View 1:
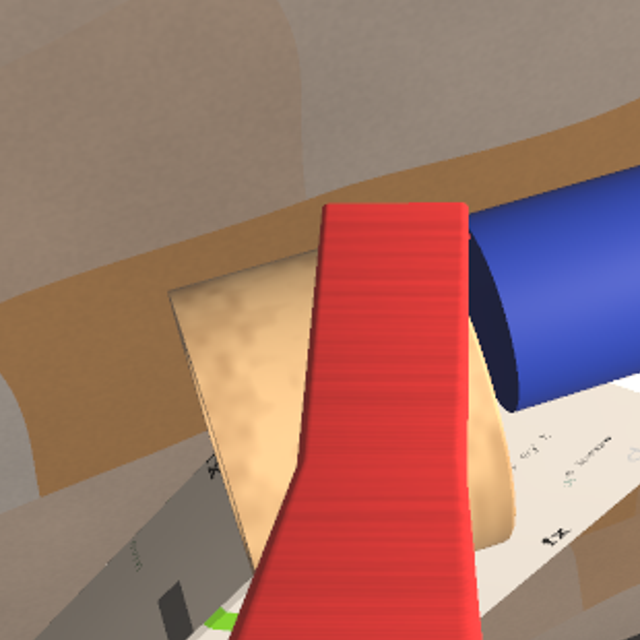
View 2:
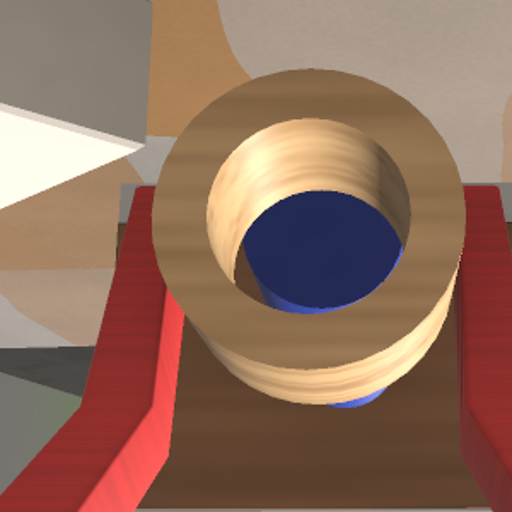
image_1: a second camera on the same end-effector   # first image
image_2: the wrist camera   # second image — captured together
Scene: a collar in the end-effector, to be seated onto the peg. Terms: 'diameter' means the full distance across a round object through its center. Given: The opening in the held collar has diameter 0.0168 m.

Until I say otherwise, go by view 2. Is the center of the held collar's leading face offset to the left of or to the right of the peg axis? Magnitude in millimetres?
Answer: Left, 1 mm
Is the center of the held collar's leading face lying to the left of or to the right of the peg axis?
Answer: Left
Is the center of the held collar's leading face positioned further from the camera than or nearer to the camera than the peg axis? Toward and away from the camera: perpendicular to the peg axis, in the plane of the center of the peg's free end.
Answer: Nearer
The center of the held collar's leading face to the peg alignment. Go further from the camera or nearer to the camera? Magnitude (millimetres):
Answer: Further, 5 mm
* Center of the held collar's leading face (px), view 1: (457, 382)
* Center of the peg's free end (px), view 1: (482, 315)
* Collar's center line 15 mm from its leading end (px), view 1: (272, 438)
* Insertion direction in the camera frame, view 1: [0.94, -0.29, 0.19]
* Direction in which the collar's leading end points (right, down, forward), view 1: [0.94, -0.29, 0.19]
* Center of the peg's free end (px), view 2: (322, 229)
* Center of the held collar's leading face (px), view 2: (320, 272)
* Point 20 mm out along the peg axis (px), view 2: (311, 164)
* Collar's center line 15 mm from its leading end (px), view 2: (311, 228)
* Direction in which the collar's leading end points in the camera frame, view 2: [0.00, 0.27, 0.96]
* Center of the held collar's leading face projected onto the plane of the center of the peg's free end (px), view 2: (322, 282)
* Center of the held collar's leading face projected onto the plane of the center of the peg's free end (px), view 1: (506, 367)
